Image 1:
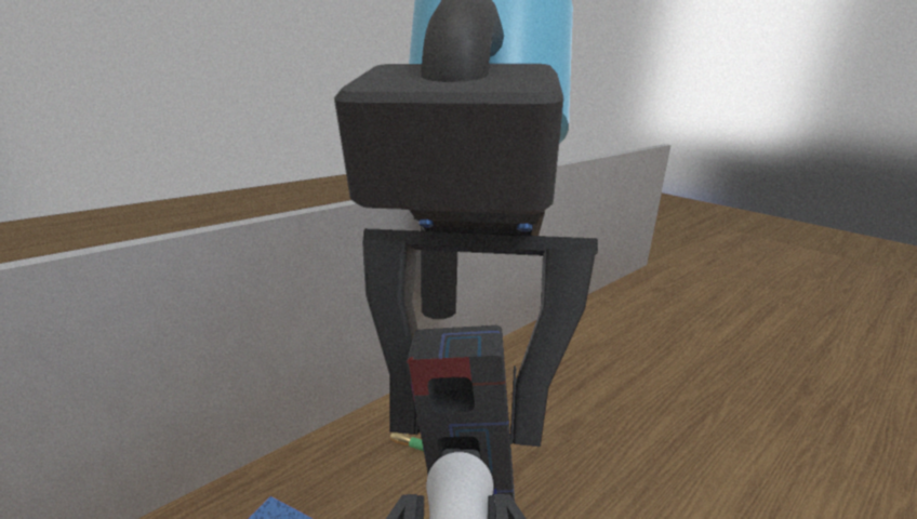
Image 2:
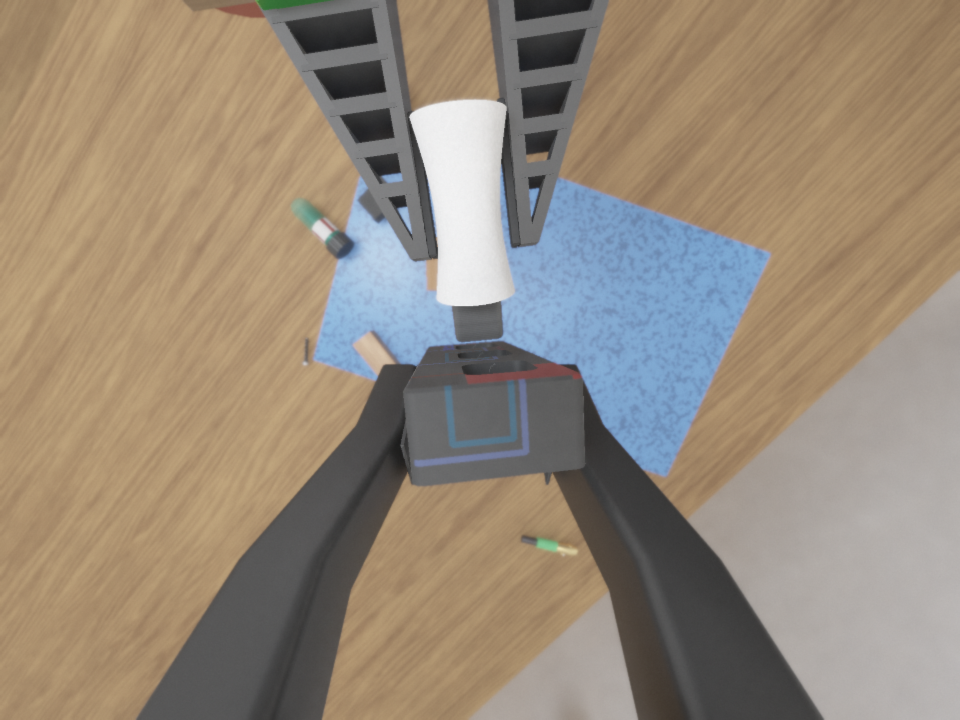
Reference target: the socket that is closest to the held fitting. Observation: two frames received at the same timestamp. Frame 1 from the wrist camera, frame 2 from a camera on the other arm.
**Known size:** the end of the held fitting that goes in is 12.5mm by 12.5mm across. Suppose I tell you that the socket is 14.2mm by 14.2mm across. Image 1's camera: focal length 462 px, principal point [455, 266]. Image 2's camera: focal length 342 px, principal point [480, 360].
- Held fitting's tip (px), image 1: [460, 466]
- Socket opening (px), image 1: [459, 452]
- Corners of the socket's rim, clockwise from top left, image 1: [435, 437], [478, 435], [481, 466], [441, 467]
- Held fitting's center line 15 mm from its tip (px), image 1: [459, 495]
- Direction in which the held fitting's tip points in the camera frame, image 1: [0.04, -0.13, 0.99]
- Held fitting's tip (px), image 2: [479, 332]
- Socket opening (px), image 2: [483, 353]
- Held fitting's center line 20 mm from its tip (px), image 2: [472, 256]
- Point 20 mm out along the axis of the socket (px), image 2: [478, 279]
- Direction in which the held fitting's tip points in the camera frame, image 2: [0.09, 0.90, 0.43]
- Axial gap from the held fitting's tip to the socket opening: 6 mm
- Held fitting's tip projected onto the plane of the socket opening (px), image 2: [481, 354]
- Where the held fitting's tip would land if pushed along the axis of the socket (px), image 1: [461, 452]
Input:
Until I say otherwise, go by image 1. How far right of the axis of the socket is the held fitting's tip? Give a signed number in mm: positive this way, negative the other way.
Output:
1
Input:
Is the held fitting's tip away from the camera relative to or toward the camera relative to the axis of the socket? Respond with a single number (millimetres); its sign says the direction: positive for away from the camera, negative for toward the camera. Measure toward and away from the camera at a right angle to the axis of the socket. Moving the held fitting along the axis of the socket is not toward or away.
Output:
0
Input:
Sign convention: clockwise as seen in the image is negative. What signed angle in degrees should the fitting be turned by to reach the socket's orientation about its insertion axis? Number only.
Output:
6
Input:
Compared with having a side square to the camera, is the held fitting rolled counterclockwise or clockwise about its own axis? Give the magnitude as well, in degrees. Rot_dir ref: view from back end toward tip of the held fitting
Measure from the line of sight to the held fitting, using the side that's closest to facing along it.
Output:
2 deg counterclockwise
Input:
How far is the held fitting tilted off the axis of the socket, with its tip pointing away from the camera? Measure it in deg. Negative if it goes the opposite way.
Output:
18
